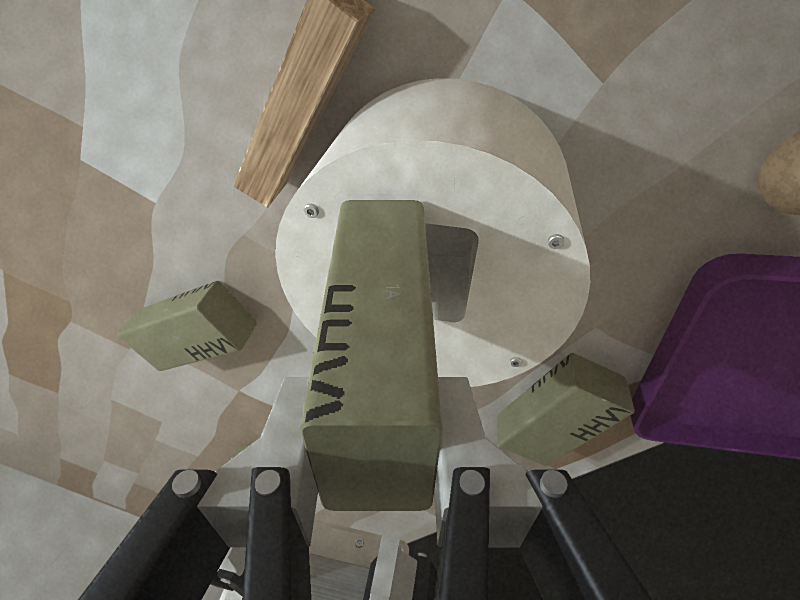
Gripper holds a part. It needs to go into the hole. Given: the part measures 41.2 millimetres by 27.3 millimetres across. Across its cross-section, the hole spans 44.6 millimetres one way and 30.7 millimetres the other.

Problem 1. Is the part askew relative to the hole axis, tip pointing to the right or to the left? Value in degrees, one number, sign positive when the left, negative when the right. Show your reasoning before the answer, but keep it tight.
Tip at (383, 250)
50 mm back along its center line: (378, 361)
If it were straight, that would be at (345, 357)
The difference has a component of 33.7 px to the right
At about 3.69 px/mm, that's 33.7 / 3.69 = 9.1 mm
Its rear end leans asin(9.1 / 50) = 10° that way, so its tip points to the left
Final answer: 10
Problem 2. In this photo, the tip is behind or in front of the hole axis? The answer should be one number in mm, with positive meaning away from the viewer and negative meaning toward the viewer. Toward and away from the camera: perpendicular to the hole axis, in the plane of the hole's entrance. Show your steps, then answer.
Tip at (383, 250), hole at (429, 275)
Gap along the axis ≈ 2.8 mm
Pushed straight in, it lands at (385, 246)
Its miss has a component of 16.4 px toward the viewer
Scale that way ≈ 2.17 px/mm
Offset = 16.4 / 2.17 = 7.6 mm
Final answer: -7.6
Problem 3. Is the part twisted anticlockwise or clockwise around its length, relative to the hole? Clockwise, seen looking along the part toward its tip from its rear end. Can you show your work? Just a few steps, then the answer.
Across its tip, its midline runs from (346, 250) to (420, 250)
Matched to the hole, that would run from (346, 249) to (420, 251)
So it's rolled about 2° anticlockwise
Final answer: Anticlockwise
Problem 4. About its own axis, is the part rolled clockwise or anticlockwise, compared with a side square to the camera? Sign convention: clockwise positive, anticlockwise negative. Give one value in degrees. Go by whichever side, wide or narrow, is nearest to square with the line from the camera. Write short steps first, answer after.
Across its tip, its midline runs from (346, 250) to (420, 250)
Square to the camera, that would run from (346, 249) to (420, 252)
So it's rolled about 3° anticlockwise
Final answer: -3
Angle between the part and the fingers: 0 degrees
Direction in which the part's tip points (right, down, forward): [0.00, -0.68, 0.73]
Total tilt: 11 degrees
